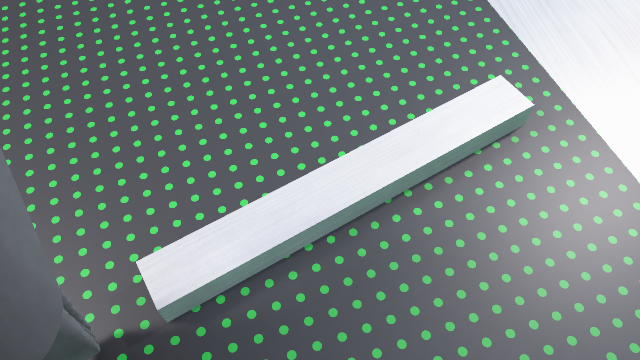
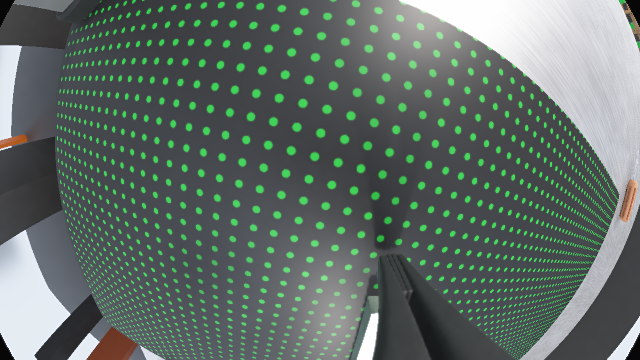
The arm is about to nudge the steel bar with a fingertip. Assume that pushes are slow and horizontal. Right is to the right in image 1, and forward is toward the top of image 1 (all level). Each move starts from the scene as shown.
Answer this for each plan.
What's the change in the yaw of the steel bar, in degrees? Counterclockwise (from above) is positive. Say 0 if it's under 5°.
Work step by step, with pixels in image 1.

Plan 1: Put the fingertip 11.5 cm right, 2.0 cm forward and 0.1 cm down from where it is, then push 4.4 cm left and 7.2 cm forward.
Center of mass: (352, 185)
Path: (401, 292) to (290, 141)
Looking along the push, its line passes 1.0 cm left of the center of mass.
Pushing on the left turns it clockwise.
Answer: -30

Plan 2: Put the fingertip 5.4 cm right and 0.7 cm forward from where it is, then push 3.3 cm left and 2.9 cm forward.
Center of mass: (352, 185)
Path: (233, 327) to (156, 255)
Looking along the push, its line passes 7.5 cm left of the center of mass.
Pushing on the left turns it clockwise.
Answer: -15

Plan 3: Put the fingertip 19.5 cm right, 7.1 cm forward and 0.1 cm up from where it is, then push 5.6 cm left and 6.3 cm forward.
Center of mass: (352, 185)
Path: (579, 173) to (429, 68)
Looking along the push, its line passes 7.5 cm right of the center of mass.
Pushing on the right turns it counterclockwise.
Answer: 26
